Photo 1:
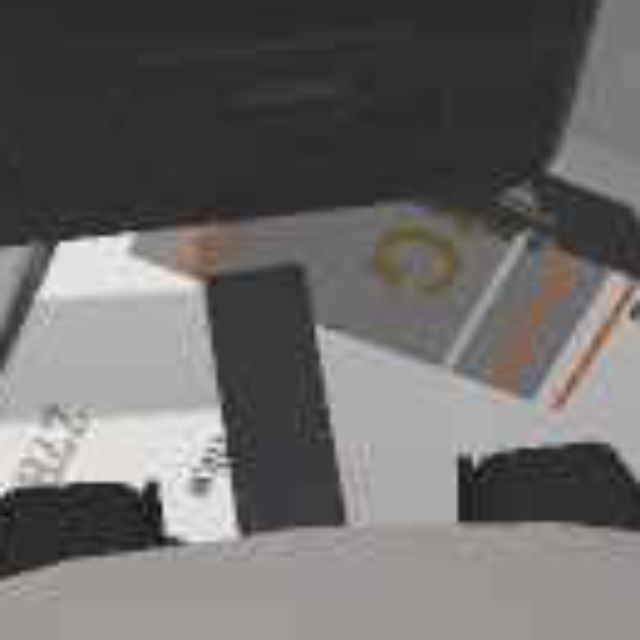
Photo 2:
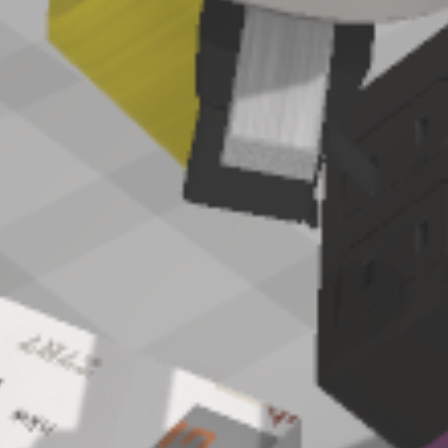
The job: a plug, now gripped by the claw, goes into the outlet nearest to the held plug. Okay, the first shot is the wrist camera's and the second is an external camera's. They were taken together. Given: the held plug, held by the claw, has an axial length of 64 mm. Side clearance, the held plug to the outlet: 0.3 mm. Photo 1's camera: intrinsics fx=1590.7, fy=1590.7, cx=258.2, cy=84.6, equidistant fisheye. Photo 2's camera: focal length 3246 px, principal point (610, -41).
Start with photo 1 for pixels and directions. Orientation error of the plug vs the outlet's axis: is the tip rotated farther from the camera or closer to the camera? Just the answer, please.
Farther

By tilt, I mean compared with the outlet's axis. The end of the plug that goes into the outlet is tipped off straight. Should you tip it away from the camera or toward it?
toward

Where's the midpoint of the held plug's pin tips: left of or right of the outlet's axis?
Left

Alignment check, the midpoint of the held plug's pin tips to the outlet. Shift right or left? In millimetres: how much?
Right, 4 mm

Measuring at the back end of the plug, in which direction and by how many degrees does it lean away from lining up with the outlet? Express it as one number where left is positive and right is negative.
-2.8°

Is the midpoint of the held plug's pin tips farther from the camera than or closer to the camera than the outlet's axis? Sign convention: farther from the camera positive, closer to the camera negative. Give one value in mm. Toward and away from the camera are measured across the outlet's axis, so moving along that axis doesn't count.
0
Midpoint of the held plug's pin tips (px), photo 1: (259, 307)
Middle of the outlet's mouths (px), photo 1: (294, 127)
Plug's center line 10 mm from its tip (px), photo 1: (281, 453)
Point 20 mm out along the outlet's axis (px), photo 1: (327, 416)
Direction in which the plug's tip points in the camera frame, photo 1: [-0.14, -0.87, 0.48]
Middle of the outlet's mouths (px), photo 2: (394, 253)
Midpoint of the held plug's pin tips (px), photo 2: (346, 200)
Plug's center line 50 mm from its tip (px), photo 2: (158, 20)
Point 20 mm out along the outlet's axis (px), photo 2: (314, 186)
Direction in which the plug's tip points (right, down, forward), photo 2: [0.58, 0.63, 0.51]
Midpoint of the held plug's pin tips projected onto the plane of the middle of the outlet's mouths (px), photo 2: (393, 241)
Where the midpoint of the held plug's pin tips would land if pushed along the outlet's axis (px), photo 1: (241, 134)

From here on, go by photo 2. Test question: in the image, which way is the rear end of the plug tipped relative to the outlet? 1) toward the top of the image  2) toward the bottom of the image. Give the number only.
1

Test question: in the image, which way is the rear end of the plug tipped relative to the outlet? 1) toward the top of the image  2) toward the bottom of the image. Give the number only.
1

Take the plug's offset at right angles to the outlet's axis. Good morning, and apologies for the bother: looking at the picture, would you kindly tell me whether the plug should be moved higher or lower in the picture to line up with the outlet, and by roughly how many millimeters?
Lower, by 2 mm

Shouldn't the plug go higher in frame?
No

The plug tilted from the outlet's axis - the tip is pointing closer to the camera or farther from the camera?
Farther

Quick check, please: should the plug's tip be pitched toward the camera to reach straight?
Yes
